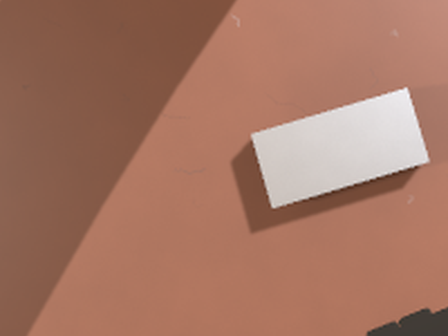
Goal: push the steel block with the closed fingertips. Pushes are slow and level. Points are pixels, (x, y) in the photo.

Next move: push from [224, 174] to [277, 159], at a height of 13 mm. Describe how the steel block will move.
It slides along with almost no turn.
